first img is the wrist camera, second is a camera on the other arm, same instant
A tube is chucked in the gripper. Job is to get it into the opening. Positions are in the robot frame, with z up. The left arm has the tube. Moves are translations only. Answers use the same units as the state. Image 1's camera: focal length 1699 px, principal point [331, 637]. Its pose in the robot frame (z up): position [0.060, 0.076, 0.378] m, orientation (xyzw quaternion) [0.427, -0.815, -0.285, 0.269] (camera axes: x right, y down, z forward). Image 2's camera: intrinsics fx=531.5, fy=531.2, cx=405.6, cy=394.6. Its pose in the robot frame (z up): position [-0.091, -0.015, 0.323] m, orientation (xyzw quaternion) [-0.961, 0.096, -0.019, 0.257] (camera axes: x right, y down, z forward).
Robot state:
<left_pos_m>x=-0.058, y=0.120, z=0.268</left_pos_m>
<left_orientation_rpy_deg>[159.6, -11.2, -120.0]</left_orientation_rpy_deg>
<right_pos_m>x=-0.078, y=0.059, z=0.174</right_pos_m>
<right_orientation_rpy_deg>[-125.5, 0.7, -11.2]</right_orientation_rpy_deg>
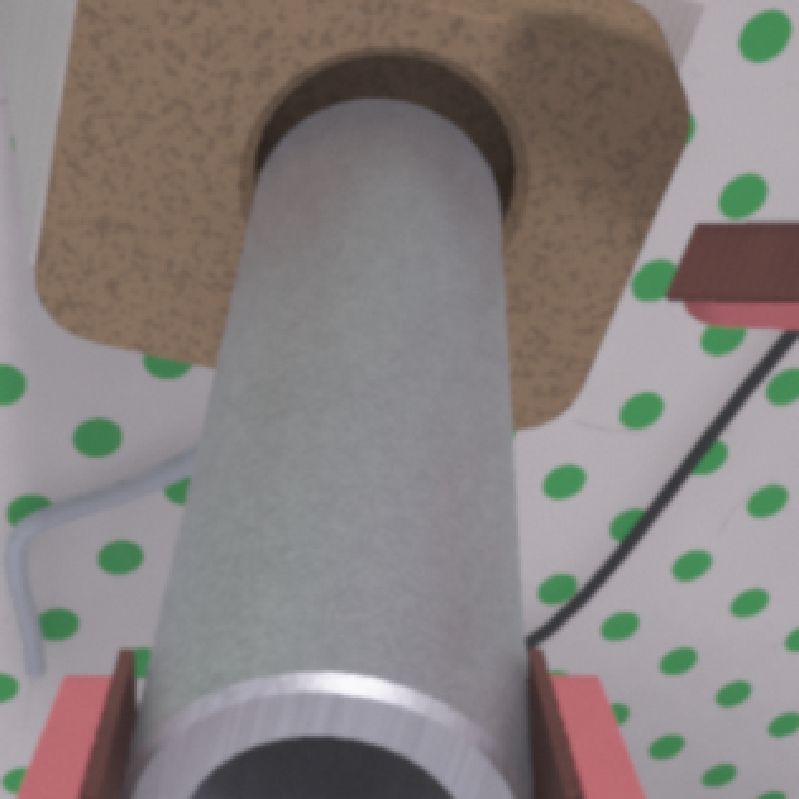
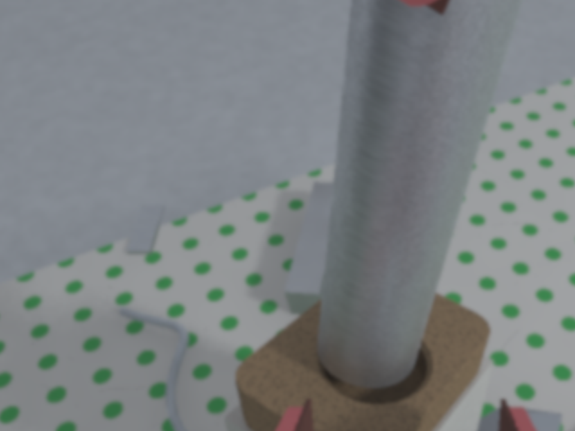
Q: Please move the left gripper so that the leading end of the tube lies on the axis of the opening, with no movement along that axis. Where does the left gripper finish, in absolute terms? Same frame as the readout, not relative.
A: x=-0.055, y=0.117, z=0.268

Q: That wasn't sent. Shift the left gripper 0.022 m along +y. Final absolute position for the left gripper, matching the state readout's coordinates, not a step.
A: x=-0.058, y=0.142, z=0.268
